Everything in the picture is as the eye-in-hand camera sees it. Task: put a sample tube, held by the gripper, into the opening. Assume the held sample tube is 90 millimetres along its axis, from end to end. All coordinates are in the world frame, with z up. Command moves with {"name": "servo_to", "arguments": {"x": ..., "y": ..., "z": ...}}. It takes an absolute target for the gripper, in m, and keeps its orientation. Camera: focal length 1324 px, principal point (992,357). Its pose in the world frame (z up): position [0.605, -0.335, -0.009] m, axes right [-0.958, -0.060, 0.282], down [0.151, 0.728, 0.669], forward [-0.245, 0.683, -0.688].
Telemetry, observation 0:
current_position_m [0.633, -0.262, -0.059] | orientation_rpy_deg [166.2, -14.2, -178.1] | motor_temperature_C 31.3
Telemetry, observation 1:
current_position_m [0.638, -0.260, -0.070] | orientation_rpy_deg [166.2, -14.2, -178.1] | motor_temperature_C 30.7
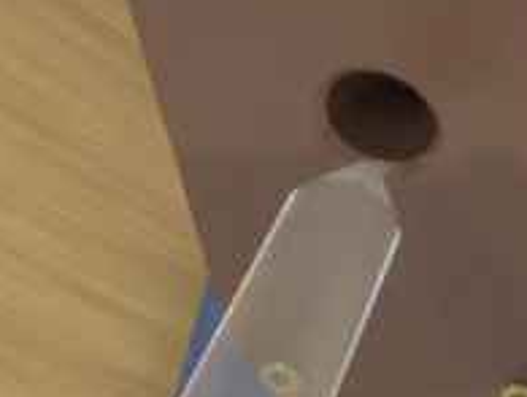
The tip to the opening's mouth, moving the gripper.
{"name": "servo_to", "arguments": {"x": 0.637, "y": -0.260, "z": -0.079}}
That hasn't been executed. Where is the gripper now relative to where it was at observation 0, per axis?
[0.005, 0.002, -0.011]
